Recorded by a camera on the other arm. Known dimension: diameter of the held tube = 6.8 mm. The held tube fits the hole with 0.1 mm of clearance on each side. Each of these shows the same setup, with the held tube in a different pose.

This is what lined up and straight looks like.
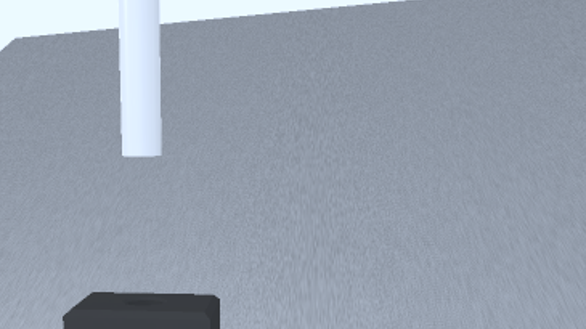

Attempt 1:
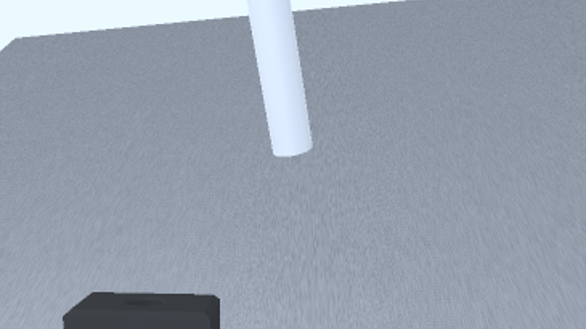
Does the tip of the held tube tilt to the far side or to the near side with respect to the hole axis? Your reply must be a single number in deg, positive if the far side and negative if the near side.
15

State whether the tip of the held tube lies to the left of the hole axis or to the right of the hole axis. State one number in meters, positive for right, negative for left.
0.026
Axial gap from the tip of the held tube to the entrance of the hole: 0.027 m

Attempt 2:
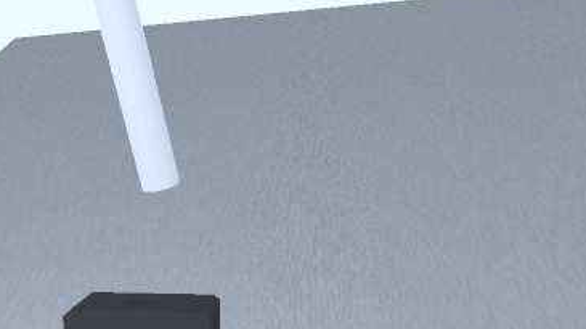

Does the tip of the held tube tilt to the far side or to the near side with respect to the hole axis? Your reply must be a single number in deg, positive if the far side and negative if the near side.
11

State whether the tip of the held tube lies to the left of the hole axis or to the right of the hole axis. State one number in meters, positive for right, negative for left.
0.003
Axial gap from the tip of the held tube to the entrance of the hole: 0.020 m

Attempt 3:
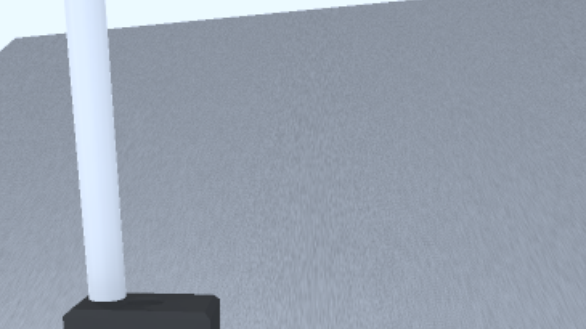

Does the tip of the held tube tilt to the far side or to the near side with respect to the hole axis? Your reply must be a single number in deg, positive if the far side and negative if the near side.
3

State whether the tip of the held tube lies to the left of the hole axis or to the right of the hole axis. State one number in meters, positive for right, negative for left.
-0.007
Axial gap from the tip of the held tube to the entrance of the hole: 0.000 m

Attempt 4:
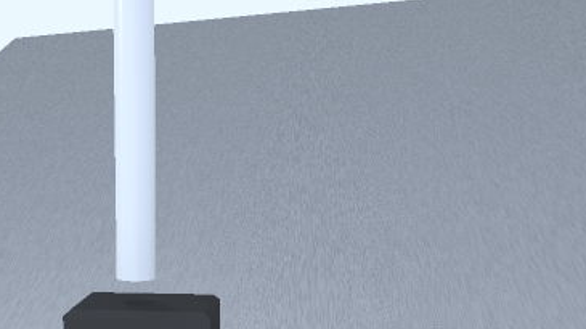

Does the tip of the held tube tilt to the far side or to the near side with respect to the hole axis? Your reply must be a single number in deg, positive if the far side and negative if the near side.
-1

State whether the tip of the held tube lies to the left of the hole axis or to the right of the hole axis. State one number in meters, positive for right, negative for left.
-0.001
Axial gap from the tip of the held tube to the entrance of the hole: 0.004 m

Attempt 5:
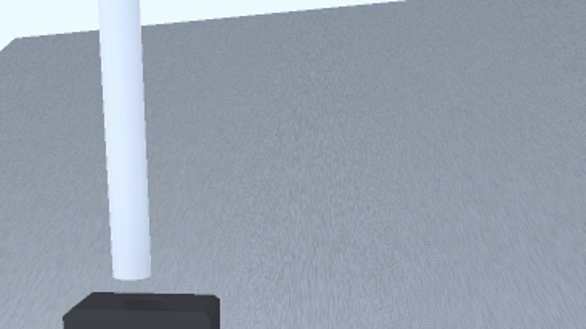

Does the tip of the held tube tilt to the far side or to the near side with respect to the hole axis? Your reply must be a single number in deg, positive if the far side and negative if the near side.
3

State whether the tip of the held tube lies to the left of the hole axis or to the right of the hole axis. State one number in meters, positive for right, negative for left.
-0.002
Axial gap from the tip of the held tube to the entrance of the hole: 0.005 m

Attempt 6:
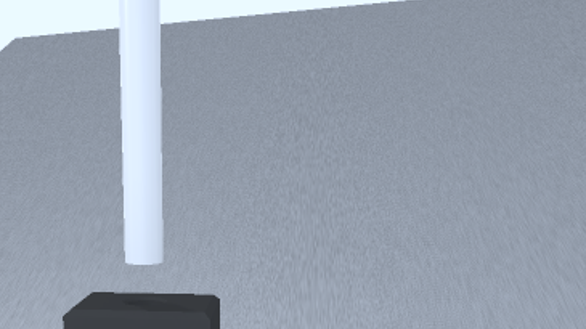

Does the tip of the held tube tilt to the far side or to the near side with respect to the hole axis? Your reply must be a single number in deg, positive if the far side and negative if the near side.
0

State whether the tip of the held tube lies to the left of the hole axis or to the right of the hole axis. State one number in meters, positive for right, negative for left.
0.000
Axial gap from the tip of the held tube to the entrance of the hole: 0.007 m

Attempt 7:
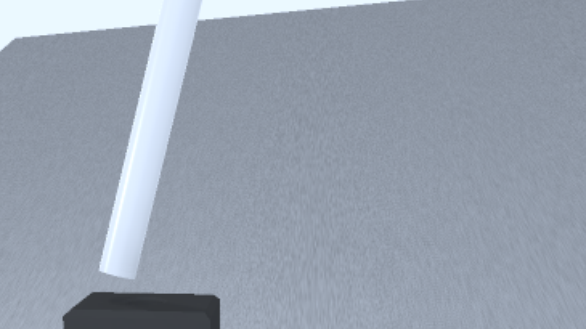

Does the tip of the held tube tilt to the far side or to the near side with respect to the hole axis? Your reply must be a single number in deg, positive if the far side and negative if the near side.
-5

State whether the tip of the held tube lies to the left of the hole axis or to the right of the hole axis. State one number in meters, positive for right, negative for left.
-0.005
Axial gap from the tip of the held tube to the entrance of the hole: 0.004 m
